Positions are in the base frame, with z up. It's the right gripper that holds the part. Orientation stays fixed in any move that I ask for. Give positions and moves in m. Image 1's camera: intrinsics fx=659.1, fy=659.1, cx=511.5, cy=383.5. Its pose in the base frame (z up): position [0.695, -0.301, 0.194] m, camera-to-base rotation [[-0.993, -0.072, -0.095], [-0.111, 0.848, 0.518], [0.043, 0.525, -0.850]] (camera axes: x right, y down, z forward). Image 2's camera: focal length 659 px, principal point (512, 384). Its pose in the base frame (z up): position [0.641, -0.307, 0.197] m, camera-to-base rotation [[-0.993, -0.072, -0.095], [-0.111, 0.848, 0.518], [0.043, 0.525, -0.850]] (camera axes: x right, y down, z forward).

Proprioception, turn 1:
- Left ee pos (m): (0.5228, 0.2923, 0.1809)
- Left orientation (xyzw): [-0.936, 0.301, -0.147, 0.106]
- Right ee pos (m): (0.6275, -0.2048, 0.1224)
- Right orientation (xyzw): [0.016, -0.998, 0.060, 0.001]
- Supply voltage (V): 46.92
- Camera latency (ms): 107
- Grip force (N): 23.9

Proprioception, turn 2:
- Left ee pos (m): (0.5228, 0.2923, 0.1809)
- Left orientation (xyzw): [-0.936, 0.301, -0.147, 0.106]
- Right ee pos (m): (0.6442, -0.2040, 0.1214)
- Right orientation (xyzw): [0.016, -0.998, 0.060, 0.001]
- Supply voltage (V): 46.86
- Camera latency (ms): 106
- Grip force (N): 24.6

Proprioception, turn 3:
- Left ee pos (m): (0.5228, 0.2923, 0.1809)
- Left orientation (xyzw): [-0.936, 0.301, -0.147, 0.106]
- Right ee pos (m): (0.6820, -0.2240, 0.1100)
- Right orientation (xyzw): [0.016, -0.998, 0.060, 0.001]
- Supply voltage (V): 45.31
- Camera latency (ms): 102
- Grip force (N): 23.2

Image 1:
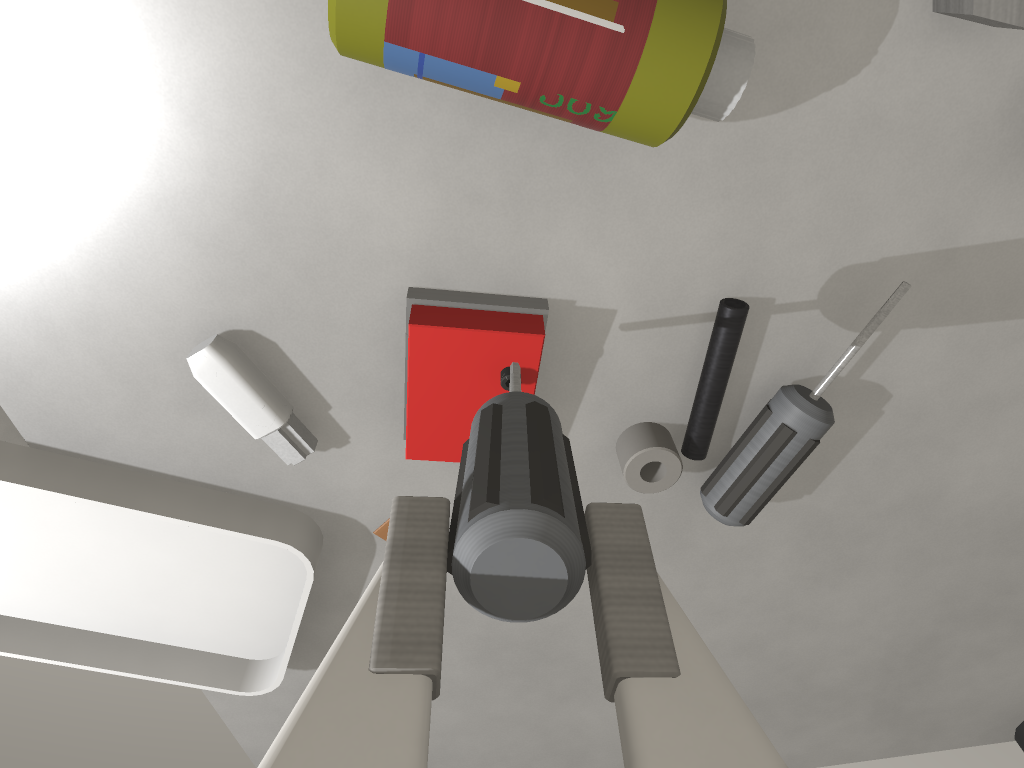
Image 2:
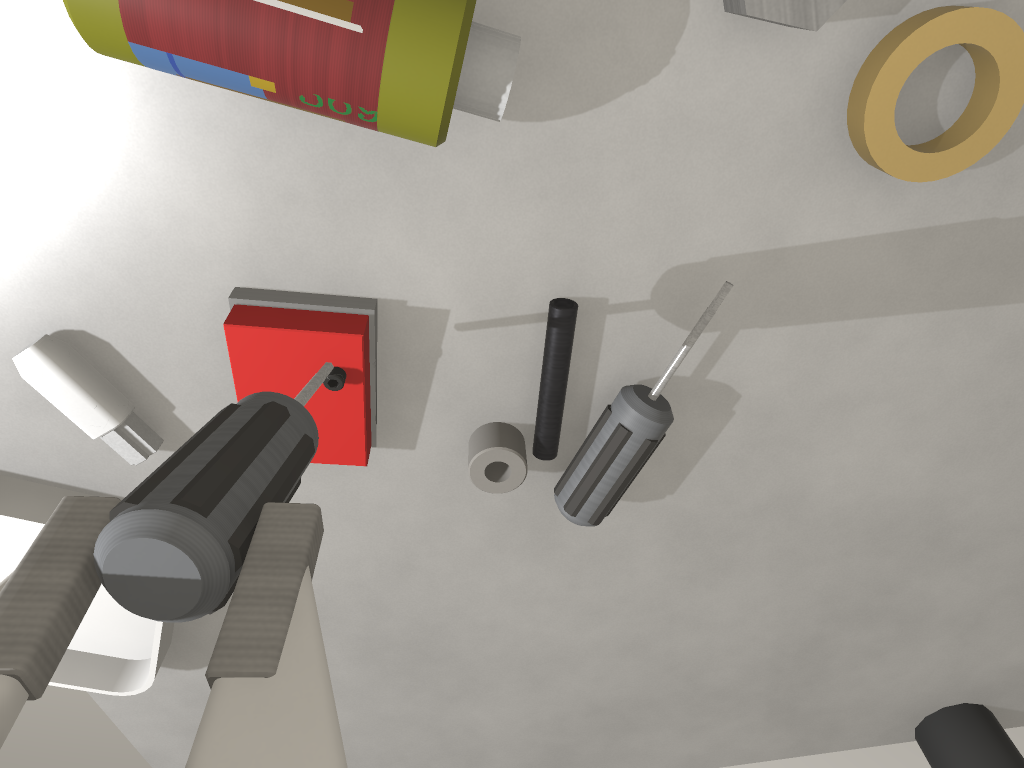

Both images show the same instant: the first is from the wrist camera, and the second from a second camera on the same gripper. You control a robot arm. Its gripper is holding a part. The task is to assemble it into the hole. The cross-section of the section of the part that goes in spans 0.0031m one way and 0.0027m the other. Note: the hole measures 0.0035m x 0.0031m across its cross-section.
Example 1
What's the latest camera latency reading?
102 ms

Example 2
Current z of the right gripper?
0.1100 m

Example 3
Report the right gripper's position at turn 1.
(0.6275, -0.2048, 0.1224)
